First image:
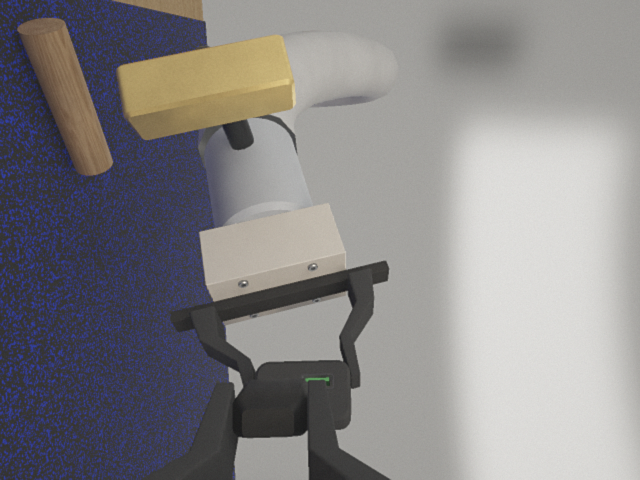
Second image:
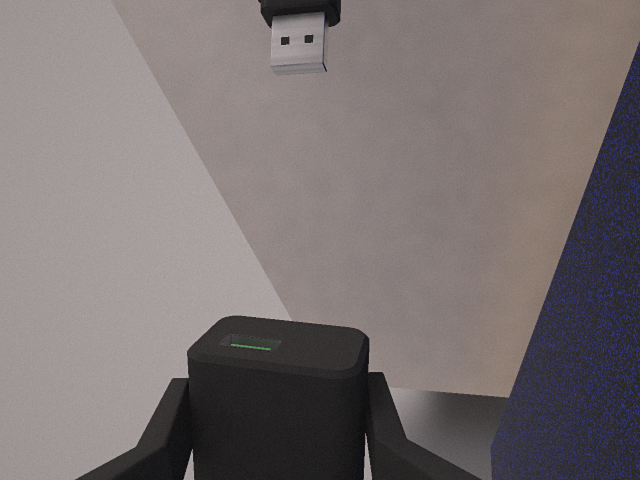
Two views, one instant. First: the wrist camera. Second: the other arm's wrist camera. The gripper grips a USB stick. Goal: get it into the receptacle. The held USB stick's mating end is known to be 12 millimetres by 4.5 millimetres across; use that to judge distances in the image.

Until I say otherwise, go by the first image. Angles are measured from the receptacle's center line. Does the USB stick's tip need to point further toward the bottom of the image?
Yes

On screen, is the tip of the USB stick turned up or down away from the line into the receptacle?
up

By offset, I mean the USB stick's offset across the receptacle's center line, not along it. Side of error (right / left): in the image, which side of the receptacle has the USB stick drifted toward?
Left

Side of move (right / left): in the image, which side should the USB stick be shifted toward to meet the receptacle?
Right

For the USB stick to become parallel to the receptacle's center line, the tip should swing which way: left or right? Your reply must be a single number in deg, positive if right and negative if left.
+4

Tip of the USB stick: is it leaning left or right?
Left.

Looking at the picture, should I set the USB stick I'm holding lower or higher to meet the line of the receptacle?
higher

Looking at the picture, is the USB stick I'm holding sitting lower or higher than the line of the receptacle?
lower
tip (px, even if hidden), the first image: (279, 387)
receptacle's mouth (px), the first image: (317, 381)
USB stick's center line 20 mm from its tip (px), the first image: (274, 403)
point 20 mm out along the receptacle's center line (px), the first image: (314, 371)
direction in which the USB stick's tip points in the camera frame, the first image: [-0.02, 0.09, 1.00]
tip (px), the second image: (298, 69)
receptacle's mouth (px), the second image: (251, 342)
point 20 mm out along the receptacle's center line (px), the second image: (249, 258)
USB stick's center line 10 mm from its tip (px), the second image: (300, 27)
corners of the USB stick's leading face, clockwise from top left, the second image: (269, 66), (323, 62), (327, 72), (275, 76)
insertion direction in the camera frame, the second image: [-0.01, 0.97, 0.25]
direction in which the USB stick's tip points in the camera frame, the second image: [-0.03, 0.99, -0.12]
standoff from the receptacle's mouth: 60.4 mm
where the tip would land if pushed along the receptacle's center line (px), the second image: (297, 324)
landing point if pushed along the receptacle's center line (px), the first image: (298, 413)

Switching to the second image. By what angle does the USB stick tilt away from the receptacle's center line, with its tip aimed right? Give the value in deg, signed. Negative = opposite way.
-3

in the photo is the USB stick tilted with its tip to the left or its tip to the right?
left
